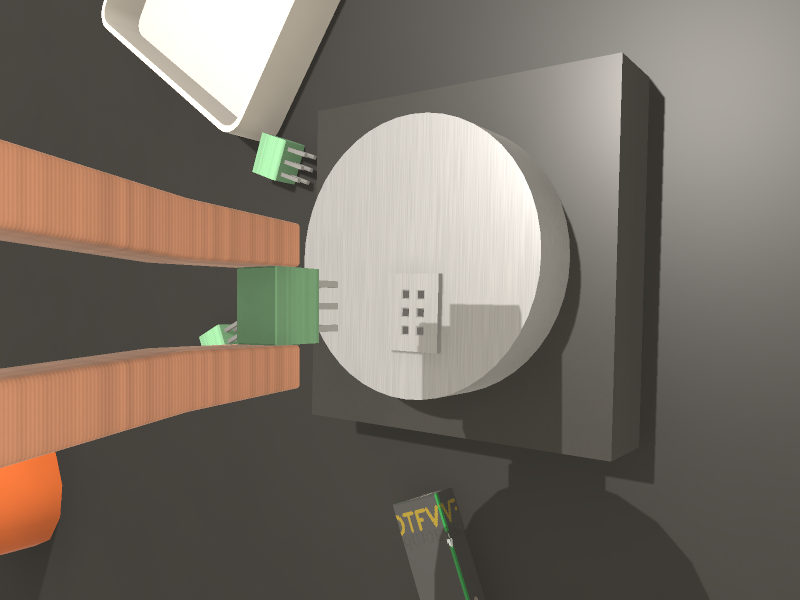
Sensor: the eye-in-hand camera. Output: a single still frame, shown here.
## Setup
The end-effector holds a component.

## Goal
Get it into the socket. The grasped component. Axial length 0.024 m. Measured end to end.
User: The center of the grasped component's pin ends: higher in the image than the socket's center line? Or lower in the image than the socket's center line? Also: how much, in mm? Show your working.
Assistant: Tip at [326, 306], socket at [412, 312]
Gap along the axis ≈ 36.9 mm
Pushed straight in, it lands at [415, 307]
Its miss has a component of 5.6 px up in the image
Scale that way ≈ 3.57 px/mm
Offset = 5.6 / 3.57 = 1.6 mm
Answer: 1.6 mm higher
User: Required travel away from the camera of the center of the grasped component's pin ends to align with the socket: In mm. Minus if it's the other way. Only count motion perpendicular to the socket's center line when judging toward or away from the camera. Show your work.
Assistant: Tip at [326, 306], socket at [412, 312]
Gap along the axis ≈ 36.9 mm
Pushed straight in, it lands at [415, 307]
Its miss has a component of 2.8 px towards the camera
Scale that way ≈ 2.94 px/mm
Offset = 2.8 / 2.94 = 1.0 mm
Answer: 1.0
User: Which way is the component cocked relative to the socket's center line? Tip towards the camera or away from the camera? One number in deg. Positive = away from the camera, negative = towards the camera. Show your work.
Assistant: If it were straight, the component would be seen about 42° from end-on
It's seen about 38° from end-on
Its tail end leans 42 - 38 = 4° towards the camera, so its tip points away from the camera
Answer: 4
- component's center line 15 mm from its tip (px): [284, 306]
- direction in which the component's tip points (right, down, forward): [0.53, 0.00, 0.85]
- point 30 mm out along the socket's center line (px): [342, 312]
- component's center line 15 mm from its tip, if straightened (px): [281, 305]
